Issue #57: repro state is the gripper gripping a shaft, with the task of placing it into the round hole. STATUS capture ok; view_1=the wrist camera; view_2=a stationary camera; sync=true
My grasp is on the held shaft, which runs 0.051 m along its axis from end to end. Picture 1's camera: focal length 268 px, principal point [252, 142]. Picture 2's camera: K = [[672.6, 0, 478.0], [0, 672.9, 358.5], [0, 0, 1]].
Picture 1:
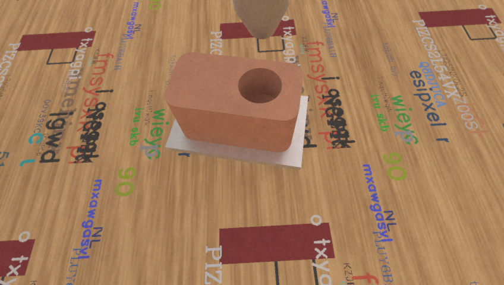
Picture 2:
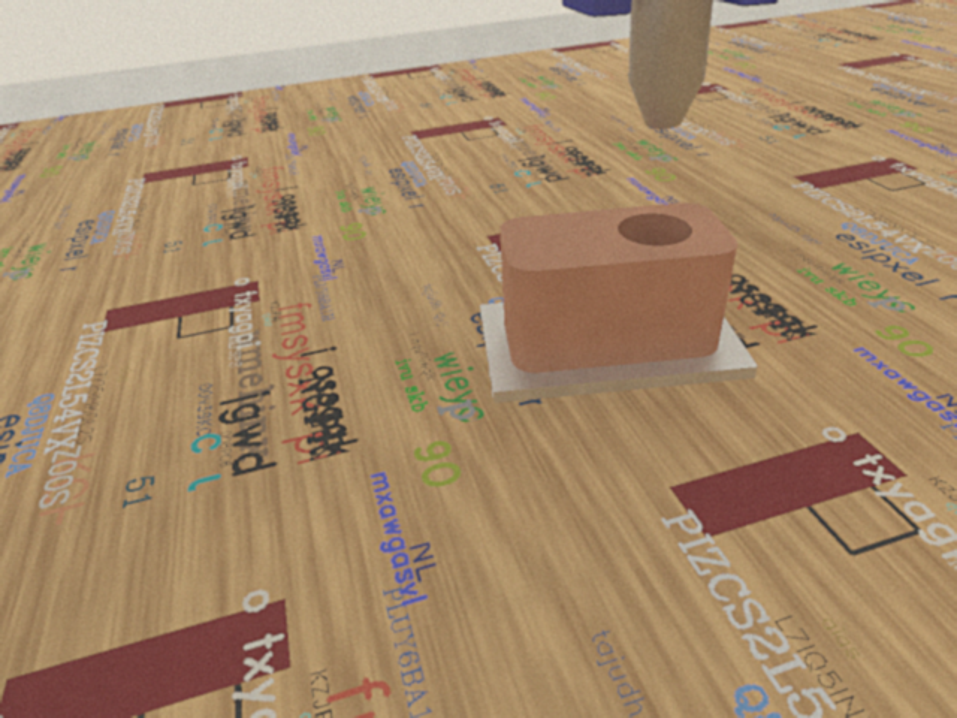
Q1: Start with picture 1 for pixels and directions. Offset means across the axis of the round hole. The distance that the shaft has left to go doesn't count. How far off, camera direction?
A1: 3.2 mm too far from the camera.

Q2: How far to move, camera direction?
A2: 3.2 mm toward the camera.

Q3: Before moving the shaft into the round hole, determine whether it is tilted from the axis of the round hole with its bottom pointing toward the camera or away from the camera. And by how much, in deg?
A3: Away, 1 degree

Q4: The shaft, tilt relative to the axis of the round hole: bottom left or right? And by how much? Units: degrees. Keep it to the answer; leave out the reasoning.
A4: Right, 3 degrees

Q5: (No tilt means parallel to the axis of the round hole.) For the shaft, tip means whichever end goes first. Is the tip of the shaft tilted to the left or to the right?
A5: The tip is tilted to the right.
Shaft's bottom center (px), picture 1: [262, 30]
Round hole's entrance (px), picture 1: [260, 85]
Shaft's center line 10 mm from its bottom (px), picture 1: [261, 7]
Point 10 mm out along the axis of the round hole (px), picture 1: [260, 71]
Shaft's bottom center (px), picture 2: [663, 122]
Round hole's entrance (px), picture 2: [654, 228]
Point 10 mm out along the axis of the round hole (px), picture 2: [657, 197]
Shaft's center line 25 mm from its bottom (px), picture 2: [670, 23]
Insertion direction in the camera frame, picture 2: [0.06, 0.80, 0.60]
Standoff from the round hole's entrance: 30.2 mm
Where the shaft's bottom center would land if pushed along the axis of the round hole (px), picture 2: [652, 224]
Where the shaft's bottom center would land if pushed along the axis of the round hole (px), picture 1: [261, 79]

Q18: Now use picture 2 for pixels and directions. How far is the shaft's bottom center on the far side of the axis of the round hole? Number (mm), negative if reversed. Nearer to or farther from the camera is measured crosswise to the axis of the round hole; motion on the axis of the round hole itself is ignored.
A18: 3.2

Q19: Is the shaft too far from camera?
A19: Yes
